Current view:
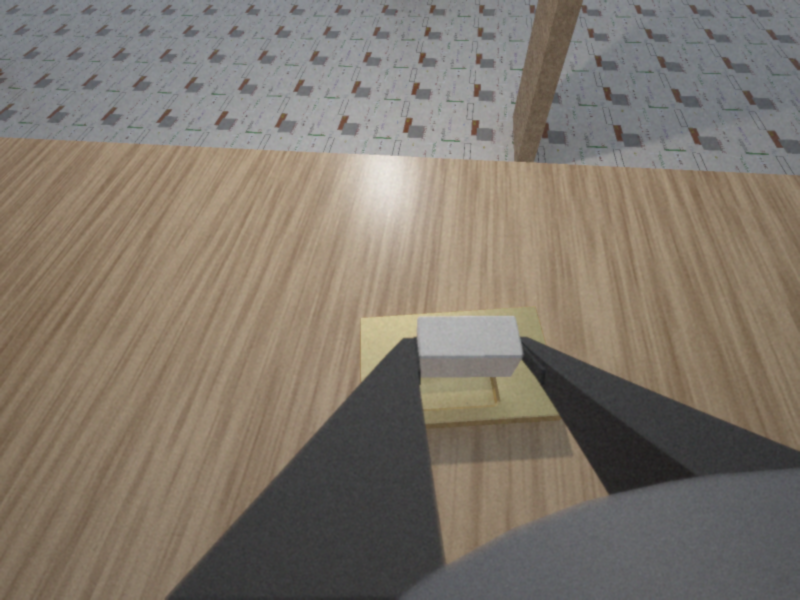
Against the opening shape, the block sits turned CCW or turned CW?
CW
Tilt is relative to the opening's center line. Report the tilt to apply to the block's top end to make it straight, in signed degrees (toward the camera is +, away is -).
+3°
